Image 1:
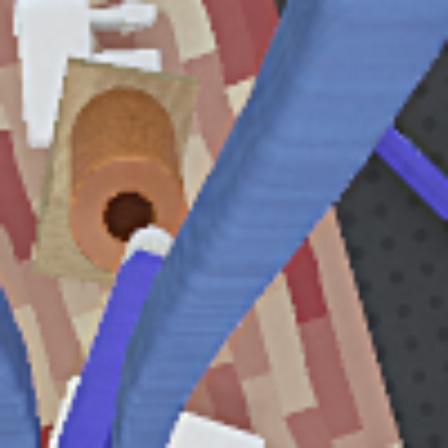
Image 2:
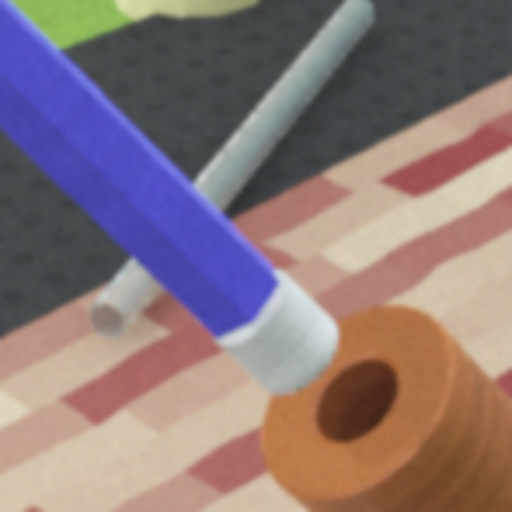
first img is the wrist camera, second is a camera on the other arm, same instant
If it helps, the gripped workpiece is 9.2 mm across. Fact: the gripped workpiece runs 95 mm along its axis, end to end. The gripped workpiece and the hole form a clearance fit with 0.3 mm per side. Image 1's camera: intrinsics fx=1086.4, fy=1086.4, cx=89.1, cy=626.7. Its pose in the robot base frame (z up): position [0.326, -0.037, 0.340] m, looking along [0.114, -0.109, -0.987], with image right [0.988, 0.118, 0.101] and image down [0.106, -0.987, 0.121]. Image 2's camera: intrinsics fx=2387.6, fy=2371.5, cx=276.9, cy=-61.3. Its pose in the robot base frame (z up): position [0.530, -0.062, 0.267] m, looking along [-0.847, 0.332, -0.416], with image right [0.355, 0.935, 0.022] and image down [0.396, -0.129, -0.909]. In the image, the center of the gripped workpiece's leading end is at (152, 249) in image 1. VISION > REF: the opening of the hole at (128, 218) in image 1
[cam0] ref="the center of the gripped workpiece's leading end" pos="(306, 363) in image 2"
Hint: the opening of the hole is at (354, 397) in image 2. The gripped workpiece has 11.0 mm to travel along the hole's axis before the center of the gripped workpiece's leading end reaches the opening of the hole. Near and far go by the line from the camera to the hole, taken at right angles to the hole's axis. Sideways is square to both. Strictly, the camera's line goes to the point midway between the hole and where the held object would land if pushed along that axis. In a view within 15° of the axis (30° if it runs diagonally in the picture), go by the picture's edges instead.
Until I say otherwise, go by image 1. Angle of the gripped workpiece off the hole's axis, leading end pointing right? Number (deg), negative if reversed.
11

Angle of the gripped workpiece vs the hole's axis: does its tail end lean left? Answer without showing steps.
yes

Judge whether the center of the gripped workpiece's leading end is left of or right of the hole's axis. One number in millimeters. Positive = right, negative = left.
3.9

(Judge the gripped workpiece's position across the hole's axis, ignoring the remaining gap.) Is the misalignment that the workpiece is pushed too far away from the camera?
Yes

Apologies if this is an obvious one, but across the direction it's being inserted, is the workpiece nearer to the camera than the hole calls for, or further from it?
further
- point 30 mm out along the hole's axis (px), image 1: (134, 292)
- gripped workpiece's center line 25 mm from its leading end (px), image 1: (131, 314)
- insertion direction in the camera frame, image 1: [-0.01, -0.69, 0.72]
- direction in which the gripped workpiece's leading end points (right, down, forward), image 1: [0.18, -0.68, 0.71]
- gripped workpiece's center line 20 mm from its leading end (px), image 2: (172, 230)
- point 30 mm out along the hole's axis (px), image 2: (183, 224)
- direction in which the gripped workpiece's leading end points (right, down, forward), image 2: [0.63, 0.69, 0.36]
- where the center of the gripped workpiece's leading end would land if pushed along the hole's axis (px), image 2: (367, 424)
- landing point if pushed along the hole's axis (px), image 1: (149, 223)

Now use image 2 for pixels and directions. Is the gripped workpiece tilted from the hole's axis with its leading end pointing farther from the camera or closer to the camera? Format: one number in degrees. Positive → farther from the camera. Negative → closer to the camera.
-11
